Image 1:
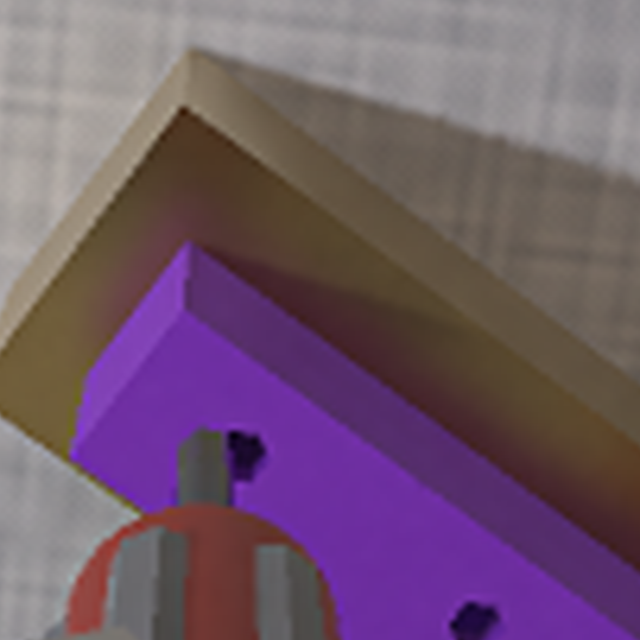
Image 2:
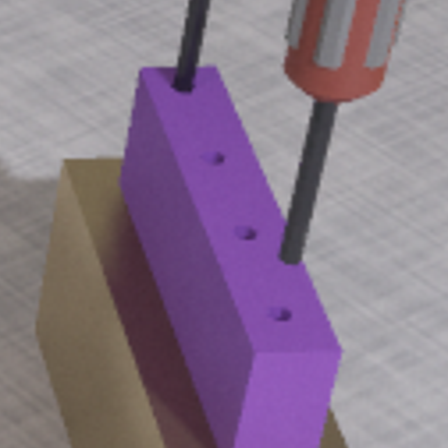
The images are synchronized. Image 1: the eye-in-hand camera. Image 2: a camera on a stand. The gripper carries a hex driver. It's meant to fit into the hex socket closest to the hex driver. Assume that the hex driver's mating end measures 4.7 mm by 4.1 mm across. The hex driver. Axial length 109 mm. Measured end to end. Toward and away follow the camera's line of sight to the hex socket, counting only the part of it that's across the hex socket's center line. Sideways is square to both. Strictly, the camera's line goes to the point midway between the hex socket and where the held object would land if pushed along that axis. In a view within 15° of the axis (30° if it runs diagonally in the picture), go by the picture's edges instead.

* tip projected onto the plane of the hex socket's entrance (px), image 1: (207, 395)
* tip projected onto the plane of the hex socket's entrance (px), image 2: (272, 332)
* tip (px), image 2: (289, 259)

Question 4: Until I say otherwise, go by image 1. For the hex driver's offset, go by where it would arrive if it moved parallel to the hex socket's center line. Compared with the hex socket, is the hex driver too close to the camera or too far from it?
Too close

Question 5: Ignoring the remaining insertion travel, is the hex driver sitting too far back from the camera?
No.

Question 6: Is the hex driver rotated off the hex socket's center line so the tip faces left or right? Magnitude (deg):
0.0 degrees
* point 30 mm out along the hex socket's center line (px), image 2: (306, 196)
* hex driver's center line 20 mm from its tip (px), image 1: (204, 522)
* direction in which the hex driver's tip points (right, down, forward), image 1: [0.01, -0.29, 0.96]
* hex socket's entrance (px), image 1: (241, 457)
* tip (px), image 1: (205, 451)

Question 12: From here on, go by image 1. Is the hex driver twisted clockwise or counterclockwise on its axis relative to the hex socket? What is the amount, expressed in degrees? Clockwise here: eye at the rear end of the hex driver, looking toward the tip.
Hard to tell from this view: probably between 31.0 degrees clockwise and 0.0 degrees. I'd look again from closer, or from another side.
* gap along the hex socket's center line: 19 mm
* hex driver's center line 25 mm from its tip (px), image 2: (313, 158)
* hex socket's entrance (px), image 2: (278, 313)

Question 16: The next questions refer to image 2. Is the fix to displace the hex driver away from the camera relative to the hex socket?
Yes

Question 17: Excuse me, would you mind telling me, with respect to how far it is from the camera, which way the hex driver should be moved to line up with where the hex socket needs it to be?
Farther from the camera
